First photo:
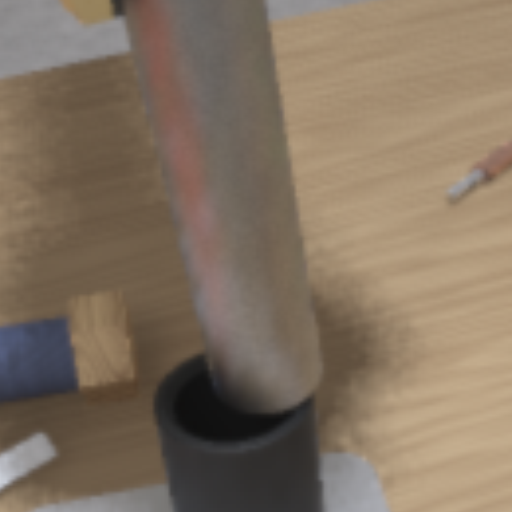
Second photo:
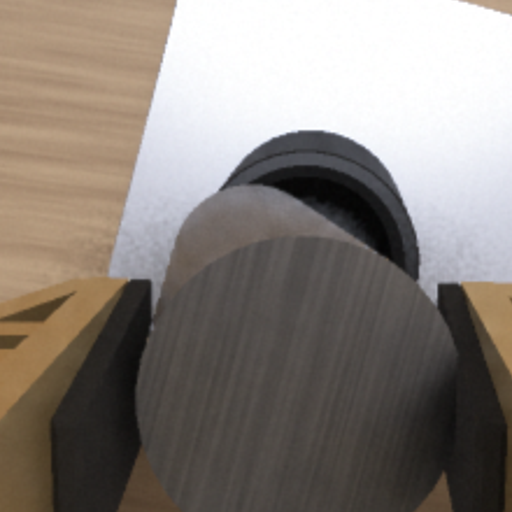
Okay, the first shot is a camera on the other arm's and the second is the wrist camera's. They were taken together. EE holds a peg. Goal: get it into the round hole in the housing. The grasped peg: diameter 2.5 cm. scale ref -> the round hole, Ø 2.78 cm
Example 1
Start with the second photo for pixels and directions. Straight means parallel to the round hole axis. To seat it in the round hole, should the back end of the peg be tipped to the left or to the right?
left
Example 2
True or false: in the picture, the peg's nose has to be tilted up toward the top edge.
True
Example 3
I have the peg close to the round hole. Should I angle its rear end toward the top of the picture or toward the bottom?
Bottom
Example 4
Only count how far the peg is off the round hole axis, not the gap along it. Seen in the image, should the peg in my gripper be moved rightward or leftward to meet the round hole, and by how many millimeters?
Rightward, 8.6 mm
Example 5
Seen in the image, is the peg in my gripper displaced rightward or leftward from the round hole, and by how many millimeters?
Leftward, 8.6 mm
